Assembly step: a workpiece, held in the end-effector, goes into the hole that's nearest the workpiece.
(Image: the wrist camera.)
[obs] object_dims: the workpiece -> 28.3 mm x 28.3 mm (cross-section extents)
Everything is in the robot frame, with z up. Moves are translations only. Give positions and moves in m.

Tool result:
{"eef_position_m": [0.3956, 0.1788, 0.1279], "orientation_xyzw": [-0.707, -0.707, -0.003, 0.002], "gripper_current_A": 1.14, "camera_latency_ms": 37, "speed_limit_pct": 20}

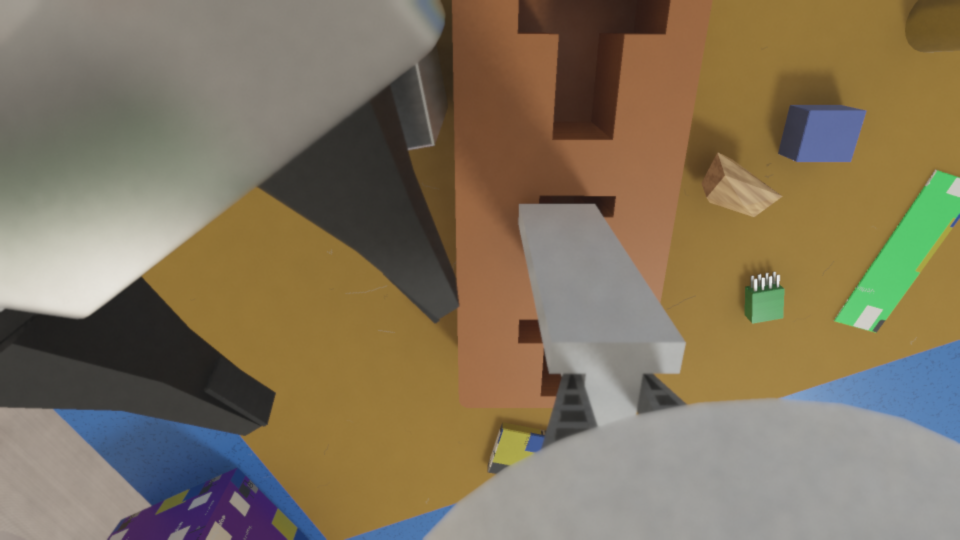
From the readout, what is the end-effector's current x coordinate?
0.3956
